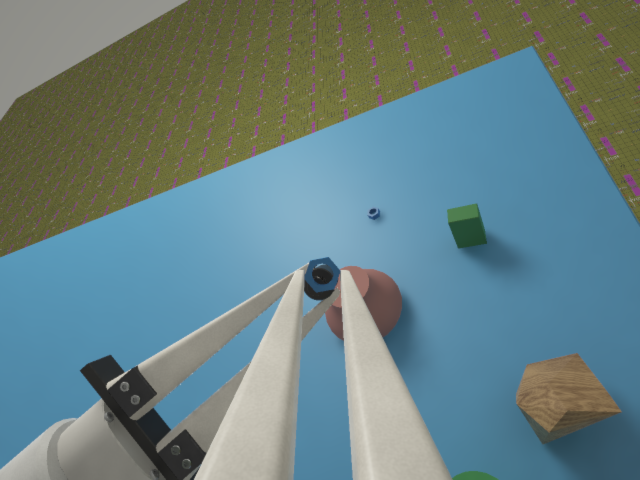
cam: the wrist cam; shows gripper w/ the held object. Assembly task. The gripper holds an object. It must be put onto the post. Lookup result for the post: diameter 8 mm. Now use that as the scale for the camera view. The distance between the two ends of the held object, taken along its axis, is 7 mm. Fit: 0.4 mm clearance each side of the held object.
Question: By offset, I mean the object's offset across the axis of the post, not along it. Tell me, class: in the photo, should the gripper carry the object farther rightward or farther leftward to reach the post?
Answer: It should carry it farther leftward.
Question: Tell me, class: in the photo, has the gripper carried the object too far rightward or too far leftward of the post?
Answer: It has carried it too far rightward.
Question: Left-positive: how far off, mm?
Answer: -3.1 mm
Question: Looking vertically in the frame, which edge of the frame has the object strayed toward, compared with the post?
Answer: The top edge
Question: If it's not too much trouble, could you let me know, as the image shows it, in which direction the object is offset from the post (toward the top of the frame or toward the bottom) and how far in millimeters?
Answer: Toward the top of the frame, 5.6 mm
